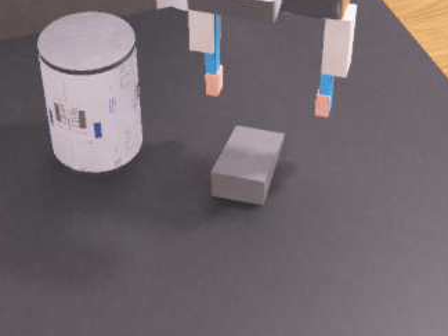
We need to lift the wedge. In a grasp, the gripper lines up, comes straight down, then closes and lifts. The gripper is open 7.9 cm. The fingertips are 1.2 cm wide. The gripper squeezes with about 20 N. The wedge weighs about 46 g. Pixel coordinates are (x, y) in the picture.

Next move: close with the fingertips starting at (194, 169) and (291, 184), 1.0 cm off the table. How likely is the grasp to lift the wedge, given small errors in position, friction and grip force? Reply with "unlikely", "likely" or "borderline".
likely
